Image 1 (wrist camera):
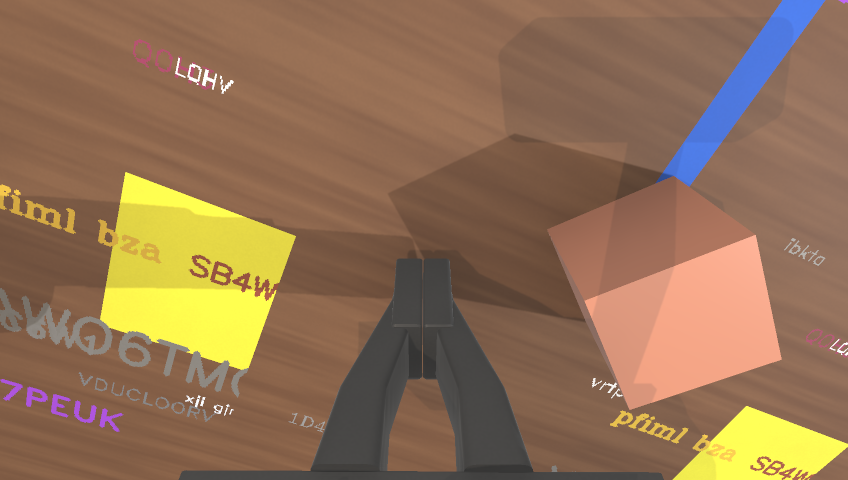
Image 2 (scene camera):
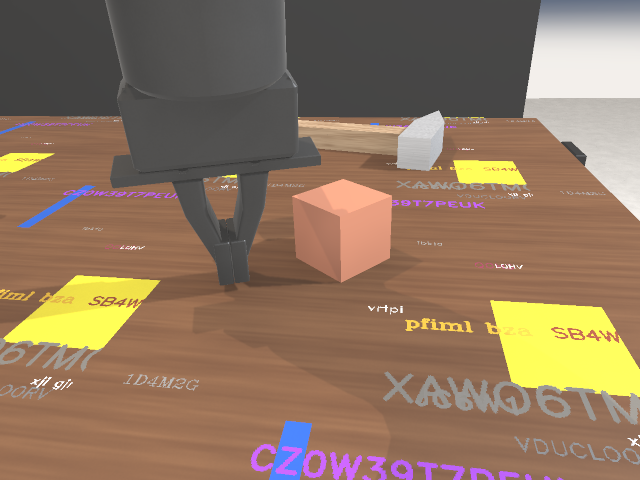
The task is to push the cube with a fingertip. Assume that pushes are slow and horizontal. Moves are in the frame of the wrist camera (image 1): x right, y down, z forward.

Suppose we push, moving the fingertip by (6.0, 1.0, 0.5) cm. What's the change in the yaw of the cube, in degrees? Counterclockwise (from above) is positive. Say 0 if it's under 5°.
29
